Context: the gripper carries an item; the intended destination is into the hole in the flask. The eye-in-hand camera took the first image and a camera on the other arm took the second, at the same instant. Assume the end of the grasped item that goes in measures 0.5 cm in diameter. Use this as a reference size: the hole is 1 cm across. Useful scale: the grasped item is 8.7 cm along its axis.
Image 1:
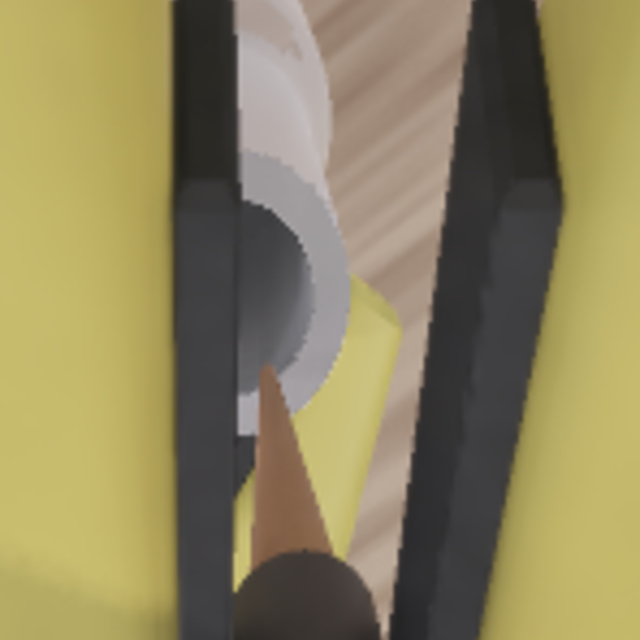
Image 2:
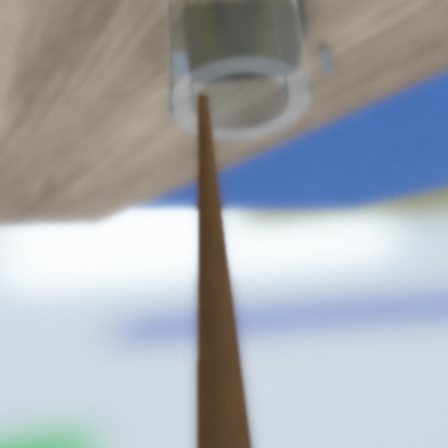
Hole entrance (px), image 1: (233, 301)
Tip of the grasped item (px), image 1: (267, 373)
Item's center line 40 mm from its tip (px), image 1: (299, 624)
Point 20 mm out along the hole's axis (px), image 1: (242, 398)
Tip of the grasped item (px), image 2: (202, 97)
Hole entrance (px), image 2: (240, 103)
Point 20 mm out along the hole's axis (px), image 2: (258, 297)
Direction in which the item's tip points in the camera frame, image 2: [-0.06, -0.90, 0.44]
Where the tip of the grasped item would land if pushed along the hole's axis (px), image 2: (202, 93)
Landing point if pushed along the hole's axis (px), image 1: (267, 371)
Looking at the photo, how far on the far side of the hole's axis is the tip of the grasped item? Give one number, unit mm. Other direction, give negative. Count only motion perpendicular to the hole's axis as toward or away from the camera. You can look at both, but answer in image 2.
-2.3
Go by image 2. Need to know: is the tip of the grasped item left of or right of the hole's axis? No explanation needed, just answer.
Left
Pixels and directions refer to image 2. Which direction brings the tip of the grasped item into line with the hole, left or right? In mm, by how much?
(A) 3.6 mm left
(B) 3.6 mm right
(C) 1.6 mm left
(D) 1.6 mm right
B
